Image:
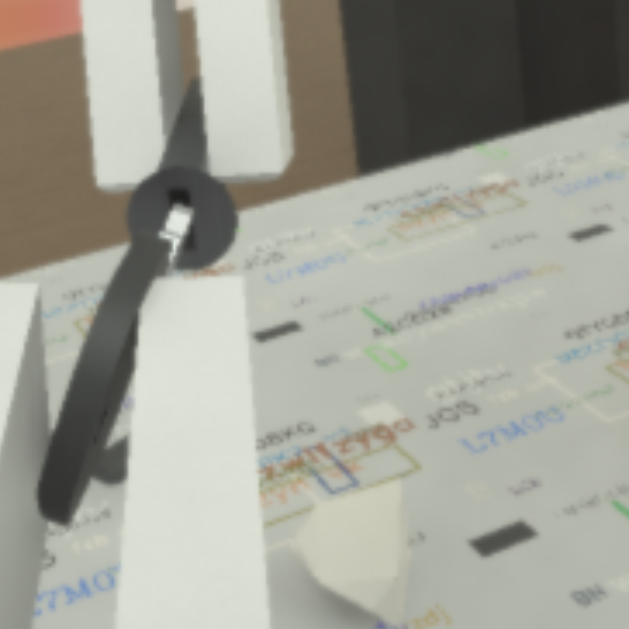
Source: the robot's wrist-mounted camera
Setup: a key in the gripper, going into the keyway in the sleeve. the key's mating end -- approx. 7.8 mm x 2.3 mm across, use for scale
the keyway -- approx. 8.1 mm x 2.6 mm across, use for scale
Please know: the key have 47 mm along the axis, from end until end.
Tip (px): (181, 222)
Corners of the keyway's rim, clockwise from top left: (167, 189), (188, 187), (196, 249), (175, 251)
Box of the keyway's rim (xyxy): [167, 187, 196, 251]
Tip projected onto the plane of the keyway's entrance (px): (184, 212)
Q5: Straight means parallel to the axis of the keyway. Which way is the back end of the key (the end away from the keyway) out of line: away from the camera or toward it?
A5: Away from the camera
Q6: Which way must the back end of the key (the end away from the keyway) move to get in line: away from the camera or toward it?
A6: Toward it
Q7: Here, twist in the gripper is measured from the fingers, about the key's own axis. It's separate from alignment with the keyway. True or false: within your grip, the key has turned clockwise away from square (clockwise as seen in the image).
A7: True
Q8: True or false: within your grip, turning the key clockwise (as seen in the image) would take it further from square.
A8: True
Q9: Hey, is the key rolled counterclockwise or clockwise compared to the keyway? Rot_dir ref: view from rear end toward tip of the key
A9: Clockwise
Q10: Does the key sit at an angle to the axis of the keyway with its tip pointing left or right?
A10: Right
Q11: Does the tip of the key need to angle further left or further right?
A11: Further left
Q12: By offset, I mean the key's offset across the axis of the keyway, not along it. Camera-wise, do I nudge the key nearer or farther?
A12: farther
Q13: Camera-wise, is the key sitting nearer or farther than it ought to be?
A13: nearer
